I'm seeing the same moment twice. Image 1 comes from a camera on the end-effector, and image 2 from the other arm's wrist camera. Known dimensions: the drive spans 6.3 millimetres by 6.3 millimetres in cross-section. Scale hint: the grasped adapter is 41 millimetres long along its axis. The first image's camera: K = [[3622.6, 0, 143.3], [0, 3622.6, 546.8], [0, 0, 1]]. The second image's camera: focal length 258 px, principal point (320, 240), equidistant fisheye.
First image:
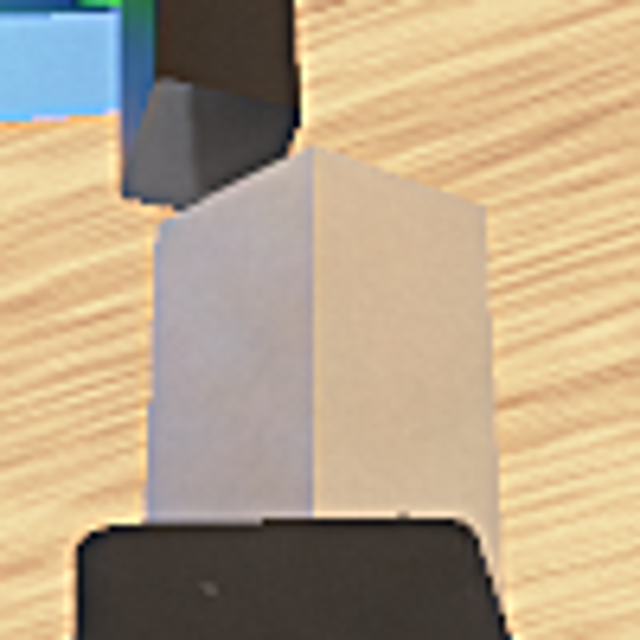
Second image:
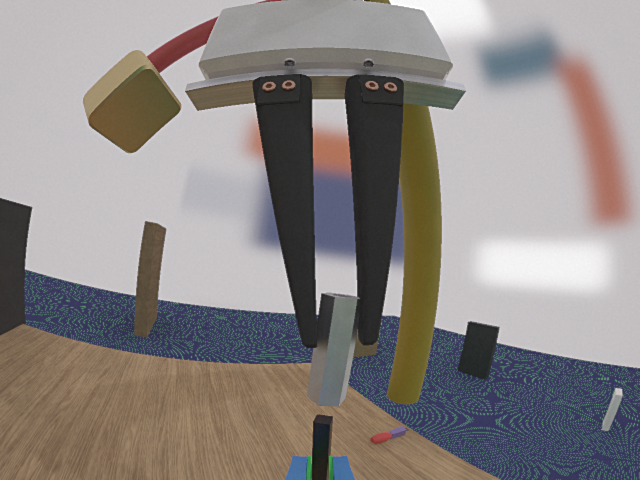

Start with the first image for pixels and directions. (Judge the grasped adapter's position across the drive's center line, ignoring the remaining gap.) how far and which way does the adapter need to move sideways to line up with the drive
4.5 mm left

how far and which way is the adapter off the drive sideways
4.5 mm right

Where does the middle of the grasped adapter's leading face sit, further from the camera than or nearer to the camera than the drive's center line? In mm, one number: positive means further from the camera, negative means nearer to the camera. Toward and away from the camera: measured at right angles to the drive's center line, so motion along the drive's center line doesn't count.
1.1

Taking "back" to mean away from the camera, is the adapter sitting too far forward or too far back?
too far back

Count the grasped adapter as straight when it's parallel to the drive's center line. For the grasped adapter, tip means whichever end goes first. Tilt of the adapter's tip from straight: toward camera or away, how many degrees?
Toward, 6°

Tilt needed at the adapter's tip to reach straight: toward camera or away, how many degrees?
Away, 6°

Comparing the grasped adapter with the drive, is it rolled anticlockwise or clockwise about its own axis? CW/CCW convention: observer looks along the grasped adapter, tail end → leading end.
Clockwise

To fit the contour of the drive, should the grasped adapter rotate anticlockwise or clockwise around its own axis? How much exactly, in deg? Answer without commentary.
10° anticlockwise

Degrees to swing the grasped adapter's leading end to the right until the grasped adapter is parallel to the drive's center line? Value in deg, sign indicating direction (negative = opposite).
-2

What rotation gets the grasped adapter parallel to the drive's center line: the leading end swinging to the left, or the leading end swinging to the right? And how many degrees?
2° left

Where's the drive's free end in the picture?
(209, 154)

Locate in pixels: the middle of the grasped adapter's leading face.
(326, 277)

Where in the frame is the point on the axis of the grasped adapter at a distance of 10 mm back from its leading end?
(327, 461)

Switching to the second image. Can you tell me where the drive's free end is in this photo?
(323, 419)

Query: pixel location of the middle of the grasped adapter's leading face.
(325, 398)

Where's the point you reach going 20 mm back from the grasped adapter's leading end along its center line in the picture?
(333, 351)

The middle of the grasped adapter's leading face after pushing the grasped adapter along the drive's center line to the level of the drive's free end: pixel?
(325, 413)

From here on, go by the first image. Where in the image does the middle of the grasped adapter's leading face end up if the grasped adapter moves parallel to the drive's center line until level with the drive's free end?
(319, 170)
